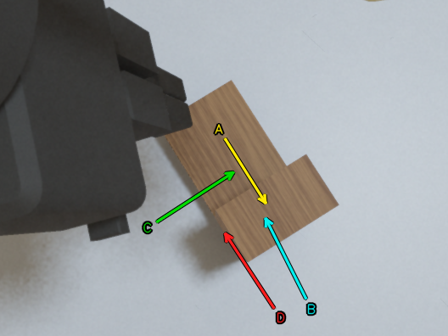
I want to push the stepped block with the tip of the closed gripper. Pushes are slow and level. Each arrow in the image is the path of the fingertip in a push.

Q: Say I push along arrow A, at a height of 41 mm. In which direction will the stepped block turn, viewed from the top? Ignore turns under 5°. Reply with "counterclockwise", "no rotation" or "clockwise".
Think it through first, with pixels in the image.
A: The push goes from (225, 139) to (265, 202).
In the image, it goes mostly down.
The center of mass is at (254, 192).
The push's line passes through the center of mass.
Pushing down, through the center of mass, slides it with almost no turn.
Answer: no rotation
